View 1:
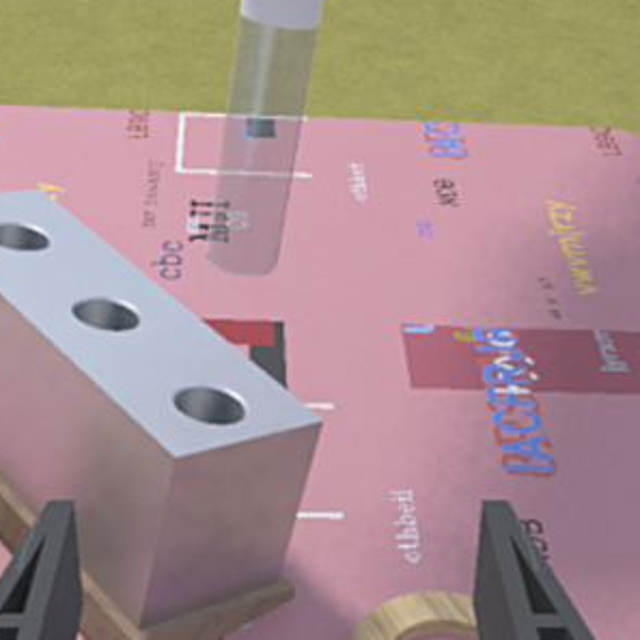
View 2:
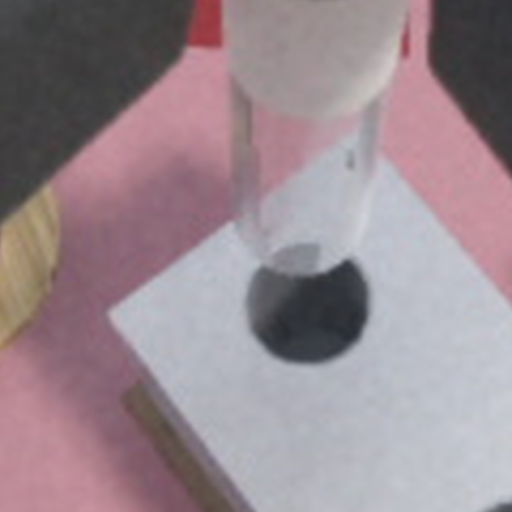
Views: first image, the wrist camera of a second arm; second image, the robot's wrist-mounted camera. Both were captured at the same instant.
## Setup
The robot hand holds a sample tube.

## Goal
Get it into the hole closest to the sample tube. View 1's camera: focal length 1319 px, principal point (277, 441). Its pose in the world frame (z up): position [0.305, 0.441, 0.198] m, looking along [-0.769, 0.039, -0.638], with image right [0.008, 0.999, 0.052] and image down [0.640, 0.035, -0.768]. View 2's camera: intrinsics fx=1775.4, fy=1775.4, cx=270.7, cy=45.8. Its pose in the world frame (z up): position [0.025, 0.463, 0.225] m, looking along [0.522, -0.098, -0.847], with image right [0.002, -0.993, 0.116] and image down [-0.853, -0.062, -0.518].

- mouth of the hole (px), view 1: (210, 403)
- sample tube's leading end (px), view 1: (240, 263)
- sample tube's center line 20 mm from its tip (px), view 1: (257, 157)
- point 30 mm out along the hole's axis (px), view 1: (242, 263)
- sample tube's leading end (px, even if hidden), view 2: (299, 213)
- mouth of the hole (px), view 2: (307, 300)
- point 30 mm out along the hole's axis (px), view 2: (296, 215)
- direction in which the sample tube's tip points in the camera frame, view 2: [-0.01, 0.38, 0.92]
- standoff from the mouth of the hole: 30.2 mm
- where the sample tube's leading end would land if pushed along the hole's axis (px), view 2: (309, 299)
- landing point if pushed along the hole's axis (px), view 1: (209, 403)
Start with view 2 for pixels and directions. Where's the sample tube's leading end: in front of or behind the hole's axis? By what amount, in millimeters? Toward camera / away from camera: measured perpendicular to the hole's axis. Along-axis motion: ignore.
0.1 mm behind
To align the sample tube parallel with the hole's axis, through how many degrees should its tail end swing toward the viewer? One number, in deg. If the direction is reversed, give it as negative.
-1.8
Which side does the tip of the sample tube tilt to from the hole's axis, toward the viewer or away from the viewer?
away
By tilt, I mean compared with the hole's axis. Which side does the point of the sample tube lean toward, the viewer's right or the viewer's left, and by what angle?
The viewer's left, 3.2°
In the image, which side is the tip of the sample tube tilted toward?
Left
